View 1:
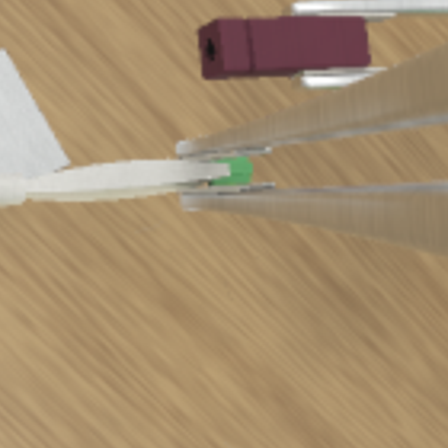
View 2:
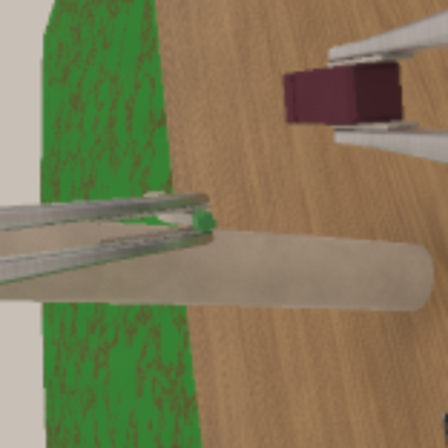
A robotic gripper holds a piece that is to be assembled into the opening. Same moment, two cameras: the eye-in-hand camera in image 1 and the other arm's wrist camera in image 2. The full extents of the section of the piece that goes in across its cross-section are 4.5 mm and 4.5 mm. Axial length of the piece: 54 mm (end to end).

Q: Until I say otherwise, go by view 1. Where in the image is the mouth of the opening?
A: [210, 49]
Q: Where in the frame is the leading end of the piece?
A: [247, 170]
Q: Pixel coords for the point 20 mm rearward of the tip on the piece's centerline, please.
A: [143, 178]
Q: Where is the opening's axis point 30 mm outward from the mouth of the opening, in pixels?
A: [69, 56]
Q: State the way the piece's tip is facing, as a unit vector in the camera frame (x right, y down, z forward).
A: [0.96, -0.08, 0.28]
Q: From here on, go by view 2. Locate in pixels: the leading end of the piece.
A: [207, 223]
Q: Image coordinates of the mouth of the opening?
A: [308, 97]
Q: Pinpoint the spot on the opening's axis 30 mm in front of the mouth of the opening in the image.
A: [266, 100]
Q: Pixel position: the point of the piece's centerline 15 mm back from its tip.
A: [190, 215]
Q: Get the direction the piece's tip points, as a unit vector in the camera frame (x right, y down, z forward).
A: [0.30, 0.00, -0.95]
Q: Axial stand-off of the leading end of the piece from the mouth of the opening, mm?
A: 6.0 mm
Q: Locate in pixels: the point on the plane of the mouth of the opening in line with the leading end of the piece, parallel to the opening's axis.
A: [214, 226]
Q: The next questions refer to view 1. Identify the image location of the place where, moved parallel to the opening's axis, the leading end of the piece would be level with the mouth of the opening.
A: [277, 167]
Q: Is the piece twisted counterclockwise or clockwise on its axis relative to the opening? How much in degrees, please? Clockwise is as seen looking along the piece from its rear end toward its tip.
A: Unclear from this view: somewhere between 21.0° clockwise and 14.0° counterclockwise. I'd look again from closer, or from another side.
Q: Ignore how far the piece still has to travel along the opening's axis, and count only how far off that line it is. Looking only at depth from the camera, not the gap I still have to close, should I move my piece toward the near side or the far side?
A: Toward the far side.
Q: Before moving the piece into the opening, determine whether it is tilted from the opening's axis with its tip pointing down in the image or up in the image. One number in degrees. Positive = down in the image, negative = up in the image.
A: 0.4
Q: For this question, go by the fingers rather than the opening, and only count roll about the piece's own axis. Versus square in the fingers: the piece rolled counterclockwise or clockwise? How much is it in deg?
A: Hard to tell from this view: somewhere between 3.0° counterclockwise and 38.0° counterclockwise. A closer look or another angle would help.
